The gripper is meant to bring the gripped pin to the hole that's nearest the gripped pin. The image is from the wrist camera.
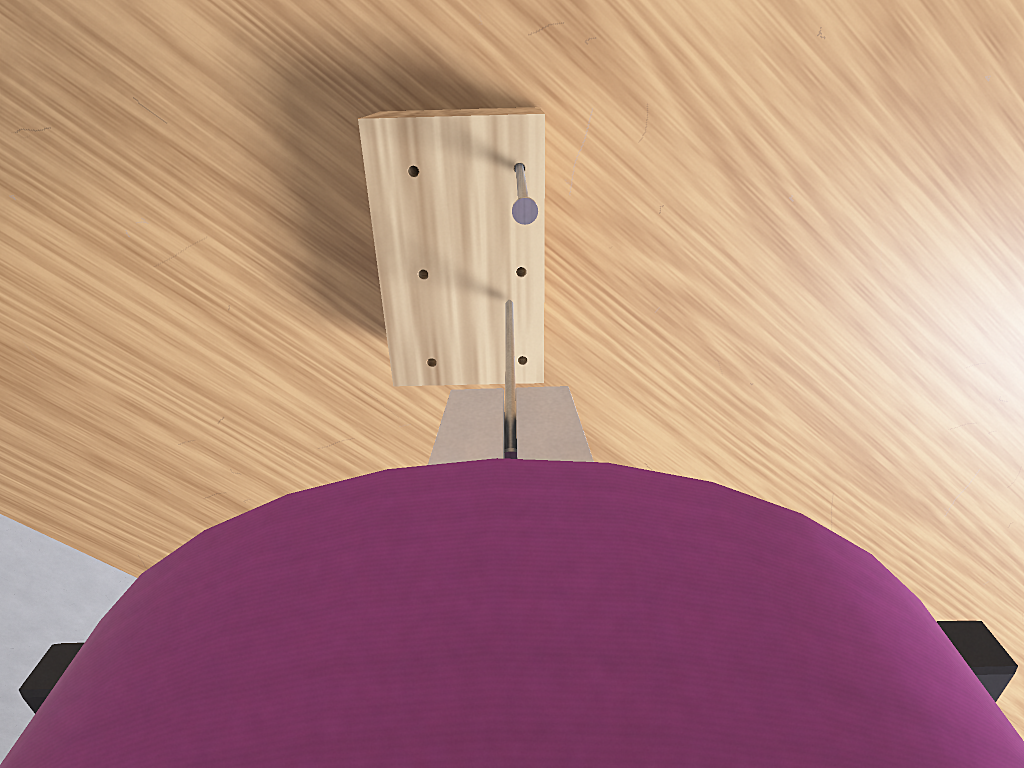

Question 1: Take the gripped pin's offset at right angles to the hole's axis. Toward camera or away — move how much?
8.1 mm toward the camera.
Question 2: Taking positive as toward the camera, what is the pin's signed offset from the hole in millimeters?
-8.1 mm
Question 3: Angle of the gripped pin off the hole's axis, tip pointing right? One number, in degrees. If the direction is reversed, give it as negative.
0
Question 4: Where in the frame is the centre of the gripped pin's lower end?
[509, 299]
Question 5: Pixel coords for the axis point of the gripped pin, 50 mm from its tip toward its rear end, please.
[510, 379]
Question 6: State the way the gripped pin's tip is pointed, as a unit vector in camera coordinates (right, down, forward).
[0.00, -0.47, 0.88]
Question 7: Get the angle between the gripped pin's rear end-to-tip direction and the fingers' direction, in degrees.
3°
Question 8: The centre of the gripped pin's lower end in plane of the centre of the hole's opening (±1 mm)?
Yes
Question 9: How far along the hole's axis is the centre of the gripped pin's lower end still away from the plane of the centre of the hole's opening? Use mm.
0.2 mm
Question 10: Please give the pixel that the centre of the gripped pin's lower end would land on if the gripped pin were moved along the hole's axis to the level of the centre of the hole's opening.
[509, 299]
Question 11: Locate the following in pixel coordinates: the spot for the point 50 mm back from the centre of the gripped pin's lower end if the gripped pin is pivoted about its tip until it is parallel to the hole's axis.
[510, 379]
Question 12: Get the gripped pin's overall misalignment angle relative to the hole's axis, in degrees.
0°
